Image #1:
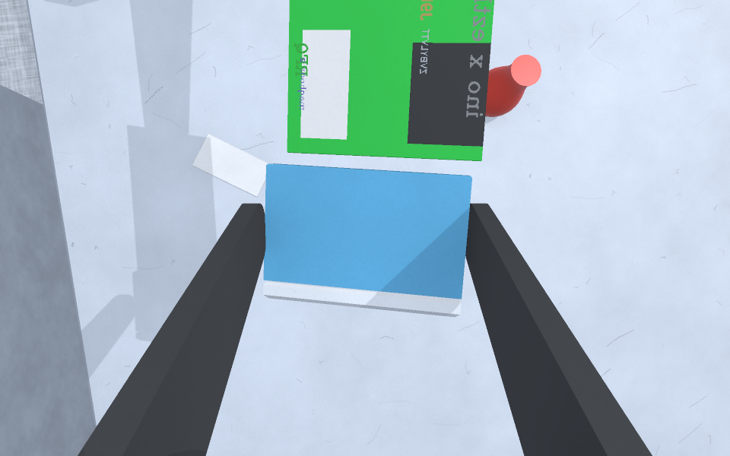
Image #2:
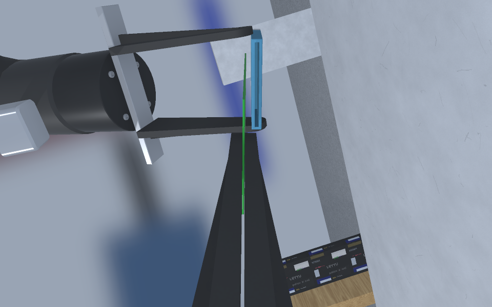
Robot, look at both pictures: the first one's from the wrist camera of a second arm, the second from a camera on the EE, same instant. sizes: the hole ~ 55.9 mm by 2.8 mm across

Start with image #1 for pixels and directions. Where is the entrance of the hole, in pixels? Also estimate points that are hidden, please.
[367, 169]

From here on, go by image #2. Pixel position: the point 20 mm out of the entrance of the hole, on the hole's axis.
[257, 97]

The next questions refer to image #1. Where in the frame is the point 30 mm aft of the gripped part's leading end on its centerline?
[386, 42]

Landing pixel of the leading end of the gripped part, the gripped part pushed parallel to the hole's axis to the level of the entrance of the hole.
[380, 171]

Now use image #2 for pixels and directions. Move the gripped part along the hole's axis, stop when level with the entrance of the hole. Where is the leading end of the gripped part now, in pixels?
[245, 94]

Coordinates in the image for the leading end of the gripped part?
[245, 96]

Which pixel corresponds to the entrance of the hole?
[256, 87]

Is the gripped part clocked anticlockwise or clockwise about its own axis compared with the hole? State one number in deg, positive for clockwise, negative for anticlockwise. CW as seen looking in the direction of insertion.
+1

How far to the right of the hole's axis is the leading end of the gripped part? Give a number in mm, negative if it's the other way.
-7.7

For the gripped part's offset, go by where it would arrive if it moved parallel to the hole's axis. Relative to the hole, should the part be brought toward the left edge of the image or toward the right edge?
It should be brought toward the right edge.

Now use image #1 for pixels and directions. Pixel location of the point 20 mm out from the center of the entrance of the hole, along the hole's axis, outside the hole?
[371, 99]

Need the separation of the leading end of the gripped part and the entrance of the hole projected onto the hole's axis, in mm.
4.0 mm

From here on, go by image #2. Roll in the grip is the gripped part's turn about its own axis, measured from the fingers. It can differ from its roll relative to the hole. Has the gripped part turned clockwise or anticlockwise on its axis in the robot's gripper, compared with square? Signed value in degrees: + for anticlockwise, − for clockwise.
0

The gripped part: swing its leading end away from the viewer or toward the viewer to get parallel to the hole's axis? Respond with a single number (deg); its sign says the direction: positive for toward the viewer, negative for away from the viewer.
+1

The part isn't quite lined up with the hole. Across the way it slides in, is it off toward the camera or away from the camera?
away

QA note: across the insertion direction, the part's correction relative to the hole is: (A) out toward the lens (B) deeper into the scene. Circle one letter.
A

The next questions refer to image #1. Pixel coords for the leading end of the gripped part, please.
[381, 156]

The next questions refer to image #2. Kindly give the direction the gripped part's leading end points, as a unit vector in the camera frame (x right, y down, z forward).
[0.01, -0.47, 0.88]

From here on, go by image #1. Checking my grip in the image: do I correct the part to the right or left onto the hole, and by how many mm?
Left, 3.6 mm

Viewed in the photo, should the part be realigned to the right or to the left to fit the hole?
Left
